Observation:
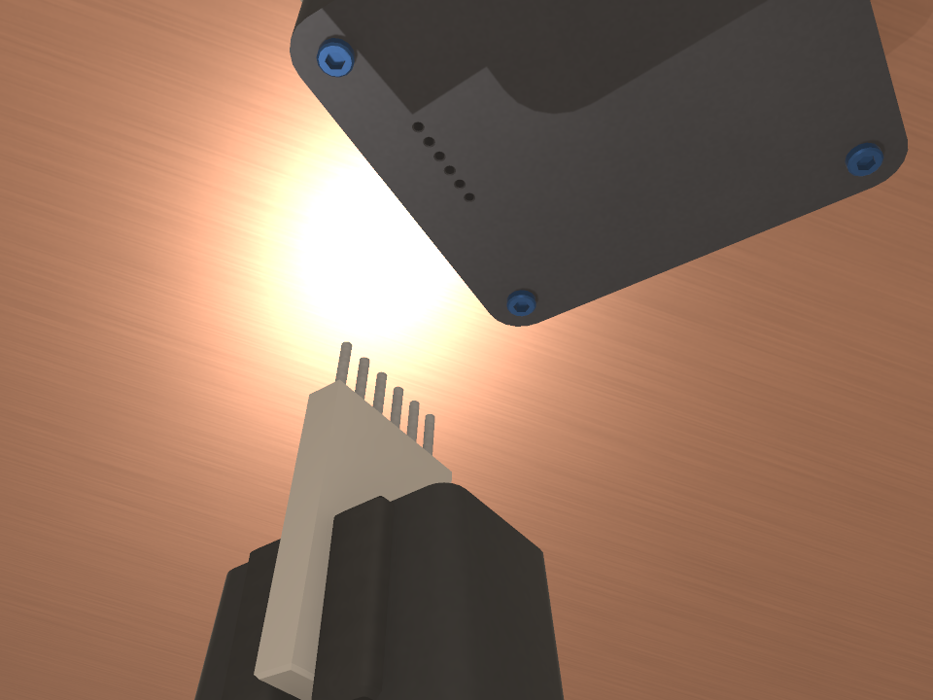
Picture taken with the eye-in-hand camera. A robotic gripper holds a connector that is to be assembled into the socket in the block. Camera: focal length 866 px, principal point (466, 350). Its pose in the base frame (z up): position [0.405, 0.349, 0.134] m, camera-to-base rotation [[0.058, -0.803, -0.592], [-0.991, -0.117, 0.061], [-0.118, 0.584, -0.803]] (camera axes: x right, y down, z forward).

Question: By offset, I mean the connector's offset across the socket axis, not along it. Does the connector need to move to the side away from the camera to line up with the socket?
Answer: Yes
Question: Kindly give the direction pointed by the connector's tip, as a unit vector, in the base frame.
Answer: [0.18, 0.10, -0.98]
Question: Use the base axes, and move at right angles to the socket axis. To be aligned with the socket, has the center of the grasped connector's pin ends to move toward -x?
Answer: yes
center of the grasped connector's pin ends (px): (390, 382)
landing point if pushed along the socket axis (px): (412, 145)
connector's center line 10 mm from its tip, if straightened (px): (382, 467)
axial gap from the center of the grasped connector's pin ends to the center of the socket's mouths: 40.9 mm
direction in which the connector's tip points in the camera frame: [0.03, -0.73, 0.68]
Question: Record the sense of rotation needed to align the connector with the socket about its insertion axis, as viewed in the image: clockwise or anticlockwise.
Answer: clockwise
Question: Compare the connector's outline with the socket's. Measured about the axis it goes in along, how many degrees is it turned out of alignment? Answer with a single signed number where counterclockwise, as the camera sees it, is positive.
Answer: +5 degrees
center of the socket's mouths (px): (444, 163)
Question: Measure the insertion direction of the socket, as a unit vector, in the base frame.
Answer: [0.17, 0.12, -0.98]
